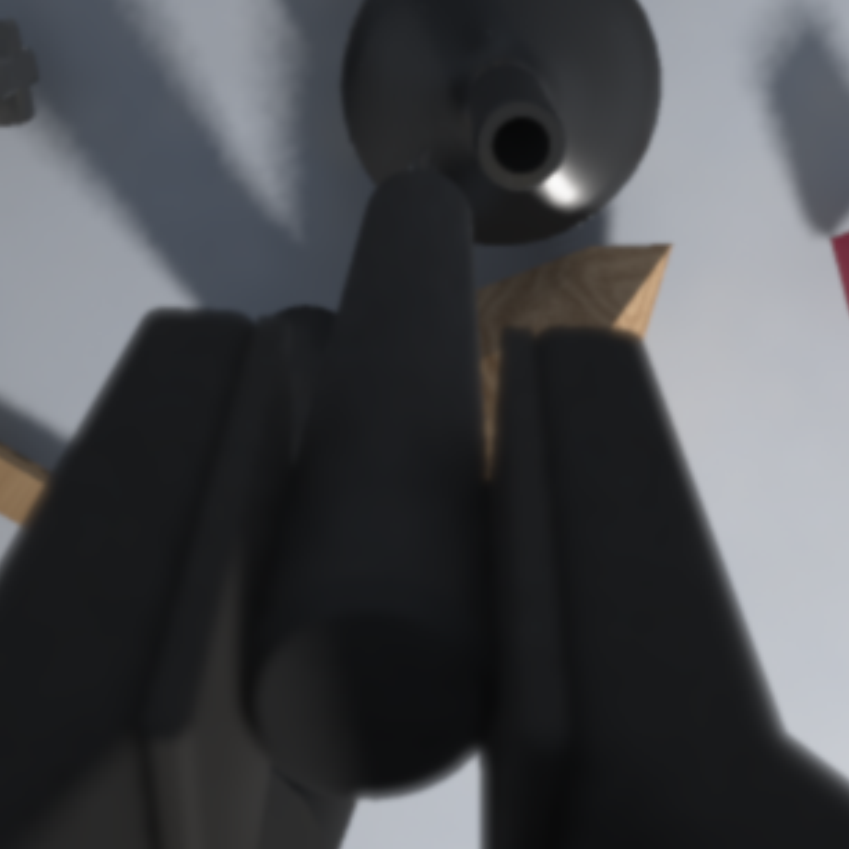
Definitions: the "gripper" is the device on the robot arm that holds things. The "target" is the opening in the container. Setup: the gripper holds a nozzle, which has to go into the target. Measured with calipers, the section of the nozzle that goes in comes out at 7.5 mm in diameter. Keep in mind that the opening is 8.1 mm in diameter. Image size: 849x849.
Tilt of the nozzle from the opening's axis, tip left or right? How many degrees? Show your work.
Tip at (424, 154)
50 mm back along its center line: (413, 264)
If it were straight, that would be at (421, 267)
The difference has a component of 7.8 px left
At about 11.09 px/mm, that's 7.8 / 11.09 = 0.7 mm
Its rear end leans asin(0.7 / 50) = 1° that way, so its tip points right
=> Right, 1°
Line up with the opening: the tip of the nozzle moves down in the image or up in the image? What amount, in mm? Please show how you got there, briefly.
Tip at (424, 154), opening at (521, 145)
Gap along the axis ≈ 6.8 mm
Pushed straight in, it lands at (425, 143)
Its miss has a component of 3.1 px up in the image
Scale that way ≈ 7.3 px/mm
Offset = 3.1 / 7.3 = 0.4 mm
=> Down, 0.4 mm
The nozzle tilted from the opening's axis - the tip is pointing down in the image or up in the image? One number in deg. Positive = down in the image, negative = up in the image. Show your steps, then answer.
Tip at (424, 154)
50 mm back along its center line: (413, 264)
If it were straight, that would be at (421, 267)
The difference has a component of 2.6 px up in the image
At about 10.57 px/mm, that's 2.6 / 10.57 = 0.2 mm
Its rear end leans asin(0.2 / 50) = 0° that way
=> 0
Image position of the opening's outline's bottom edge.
(521, 174)
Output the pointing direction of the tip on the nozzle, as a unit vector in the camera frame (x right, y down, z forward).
[-0.05, -0.31, 0.95]
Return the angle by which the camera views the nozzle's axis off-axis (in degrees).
12°
